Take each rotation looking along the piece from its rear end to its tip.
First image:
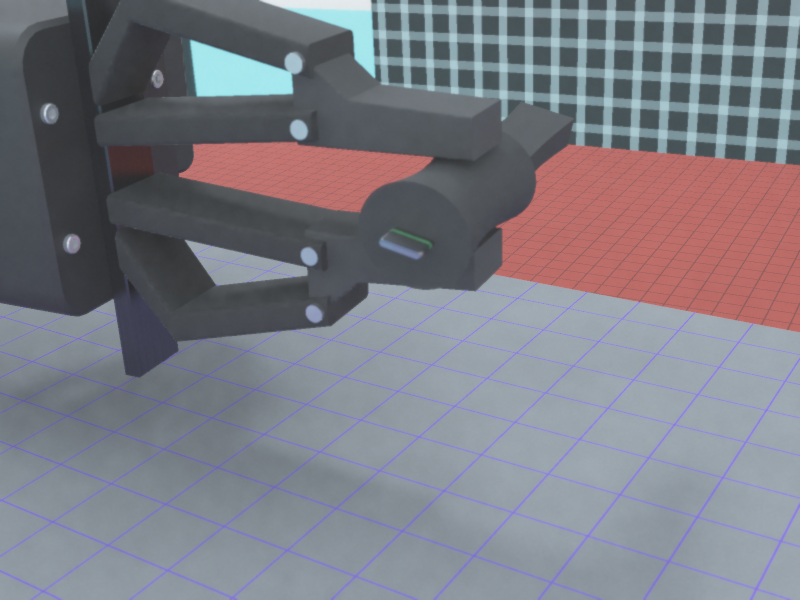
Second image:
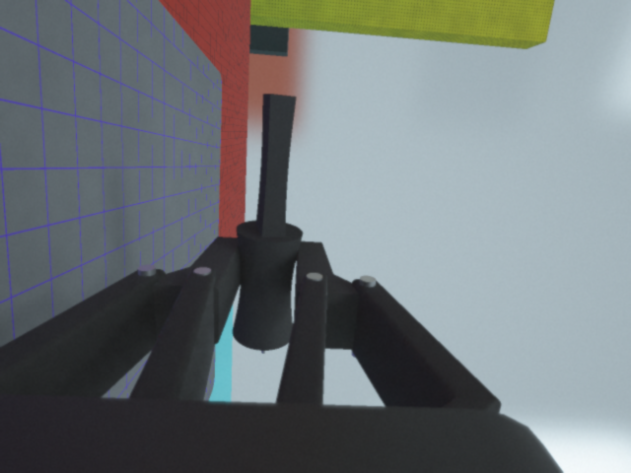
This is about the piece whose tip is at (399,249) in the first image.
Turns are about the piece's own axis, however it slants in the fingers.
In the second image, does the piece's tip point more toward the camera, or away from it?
Away

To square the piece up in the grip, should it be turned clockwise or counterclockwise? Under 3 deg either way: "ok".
Clockwise

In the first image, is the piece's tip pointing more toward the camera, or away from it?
Toward
